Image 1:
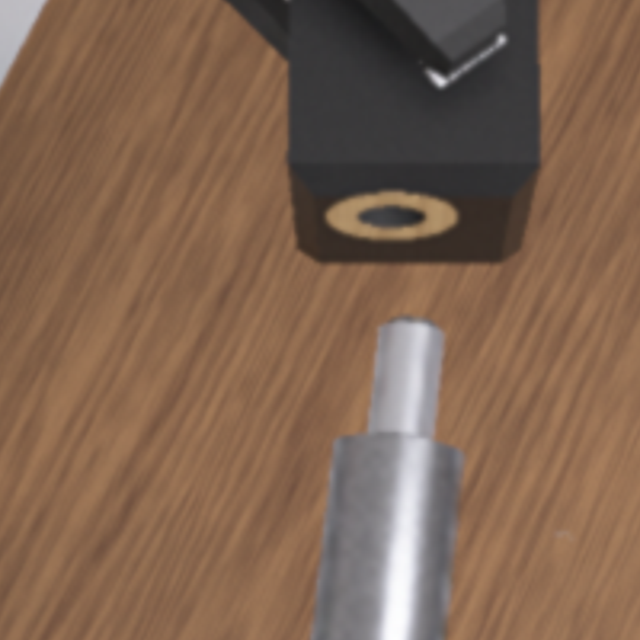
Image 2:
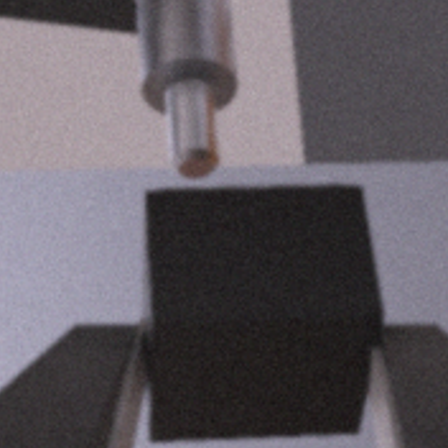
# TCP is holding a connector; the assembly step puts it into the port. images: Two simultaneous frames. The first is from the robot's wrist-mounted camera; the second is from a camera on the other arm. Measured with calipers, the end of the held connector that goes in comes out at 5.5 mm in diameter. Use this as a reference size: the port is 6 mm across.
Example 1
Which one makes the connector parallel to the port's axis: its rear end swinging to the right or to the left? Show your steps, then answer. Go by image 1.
Leading end at (413, 322)
20 mm back along its center line: (387, 557)
If it were straight, that would be at (413, 559)
The difference has a component of 25.5 px to the left
At about 12.29 px/mm, that's 25.5 / 12.29 = 2.1 mm
Its rear end leans asin(2.1 / 20) = 6° that way, so its leading end points to the right
Final answer: right
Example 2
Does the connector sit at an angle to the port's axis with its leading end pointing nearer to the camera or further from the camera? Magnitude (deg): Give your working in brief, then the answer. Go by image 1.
Leading end at (413, 322)
20 mm back along its center line: (387, 557)
If it were straight, that would be at (413, 559)
The difference has a component of 0.1 px nearer to the camera
At about 2.08 px/mm, that's 0.1 / 2.08 = 0.0 mm
Its rear end leans asin(0.0 / 20) = 0° that way
Final answer: 0°
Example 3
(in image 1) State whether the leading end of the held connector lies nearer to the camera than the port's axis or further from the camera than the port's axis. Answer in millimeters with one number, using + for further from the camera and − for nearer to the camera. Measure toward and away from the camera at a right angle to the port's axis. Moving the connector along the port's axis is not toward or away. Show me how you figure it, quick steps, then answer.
Image 1: leading end at (413, 322), port at (391, 216)
Image 2: leading end at (195, 168), port at (209, 227)
Let g be the gap along the axis, d the offset away from image 1's camera, and s the offset to the right in image 1
s ≈ 1.8 mm
In image 1 it looks 8.8 mm out along the axis: 0.94 g + 0.34 d = 8.8
In image 2 it looks -1.0 mm across the axis (right is positive): 0.99 d - 0.11 s = -1.0
Solving: g = 9.7 mm, d = -0.8 mm
Final answer: -0.8
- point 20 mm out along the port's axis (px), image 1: (391, 446)
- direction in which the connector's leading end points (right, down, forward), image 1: [0.11, -0.97, 0.21]
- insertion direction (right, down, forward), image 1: [0.01, -0.98, 0.21]
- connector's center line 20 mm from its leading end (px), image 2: (185, 27)
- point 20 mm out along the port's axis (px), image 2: (197, 88)
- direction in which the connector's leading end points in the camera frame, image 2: [0.08, 0.83, -0.56]
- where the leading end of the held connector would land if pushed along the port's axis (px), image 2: (201, 238)
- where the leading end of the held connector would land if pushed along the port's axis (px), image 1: (413, 213)
